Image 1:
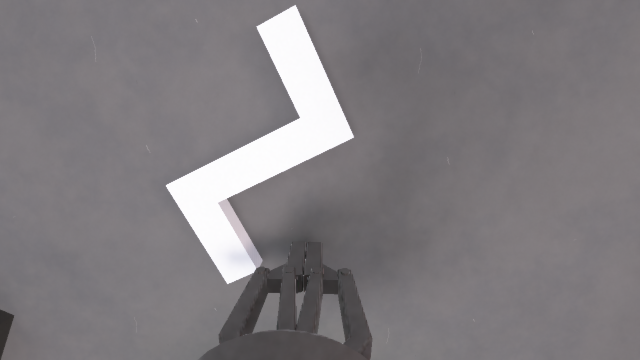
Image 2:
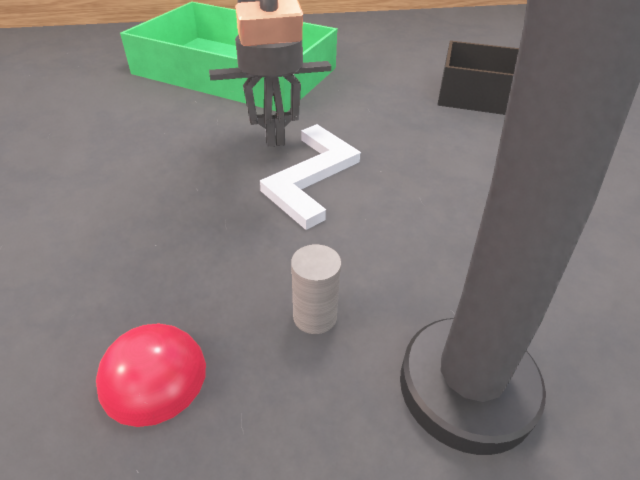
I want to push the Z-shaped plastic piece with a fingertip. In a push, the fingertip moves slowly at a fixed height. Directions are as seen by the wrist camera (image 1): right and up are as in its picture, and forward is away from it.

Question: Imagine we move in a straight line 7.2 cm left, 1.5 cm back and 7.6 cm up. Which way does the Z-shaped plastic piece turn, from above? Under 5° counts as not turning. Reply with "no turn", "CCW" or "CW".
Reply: CW

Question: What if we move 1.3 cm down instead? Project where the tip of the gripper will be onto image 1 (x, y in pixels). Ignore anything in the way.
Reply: [307, 268]

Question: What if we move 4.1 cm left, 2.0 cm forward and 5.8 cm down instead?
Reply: [253, 319]

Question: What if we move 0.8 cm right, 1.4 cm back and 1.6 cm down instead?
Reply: [318, 282]

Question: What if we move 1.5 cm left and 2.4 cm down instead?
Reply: [284, 284]
